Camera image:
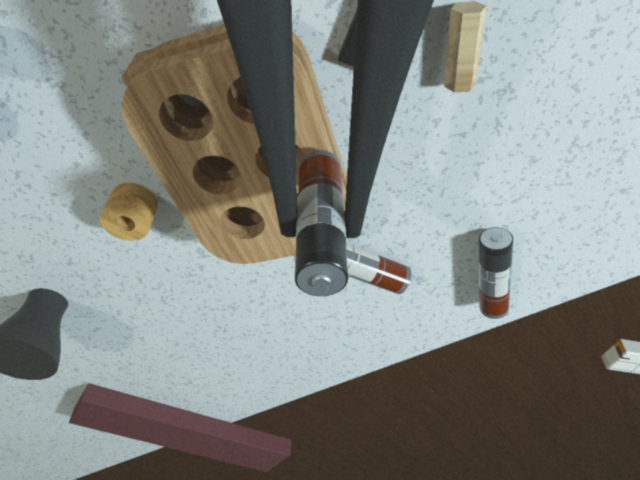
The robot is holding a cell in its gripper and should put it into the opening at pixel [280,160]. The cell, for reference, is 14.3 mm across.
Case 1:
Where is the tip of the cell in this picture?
(320, 167)

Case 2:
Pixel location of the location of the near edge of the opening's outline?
(280, 139)

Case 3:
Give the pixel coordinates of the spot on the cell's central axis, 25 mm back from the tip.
(320, 217)

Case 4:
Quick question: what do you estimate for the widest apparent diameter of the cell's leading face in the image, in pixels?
43

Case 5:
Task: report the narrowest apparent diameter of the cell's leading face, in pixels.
35

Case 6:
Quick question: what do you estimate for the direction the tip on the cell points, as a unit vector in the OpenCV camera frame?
[-0.01, -0.70, 0.71]

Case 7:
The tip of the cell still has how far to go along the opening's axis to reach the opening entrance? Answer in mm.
3.2 mm

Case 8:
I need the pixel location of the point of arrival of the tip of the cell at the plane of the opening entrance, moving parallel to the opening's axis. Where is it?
(320, 161)

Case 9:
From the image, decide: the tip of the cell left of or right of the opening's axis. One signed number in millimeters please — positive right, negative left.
13.6

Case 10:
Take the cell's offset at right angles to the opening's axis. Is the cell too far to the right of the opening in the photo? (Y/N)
Y
